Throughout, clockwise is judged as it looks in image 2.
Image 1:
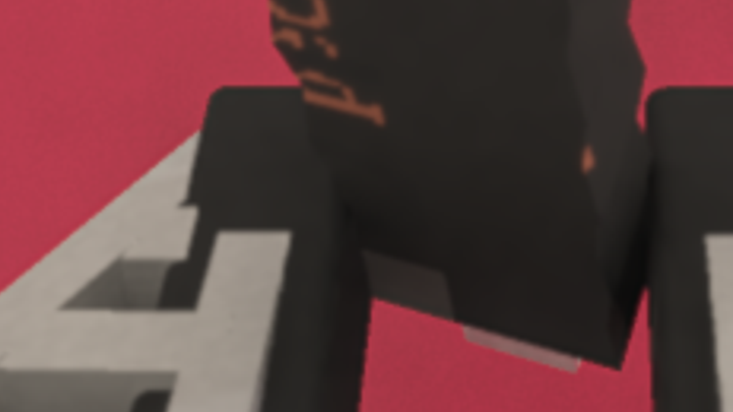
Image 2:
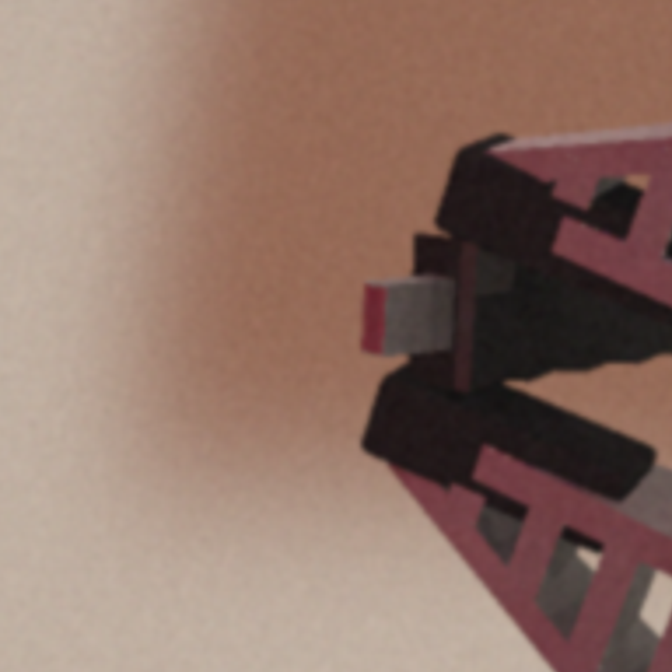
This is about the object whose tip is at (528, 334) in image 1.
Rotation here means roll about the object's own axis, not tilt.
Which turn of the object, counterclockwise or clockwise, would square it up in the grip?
Clockwise

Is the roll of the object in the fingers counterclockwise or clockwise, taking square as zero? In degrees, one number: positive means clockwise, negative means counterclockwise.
-17.1
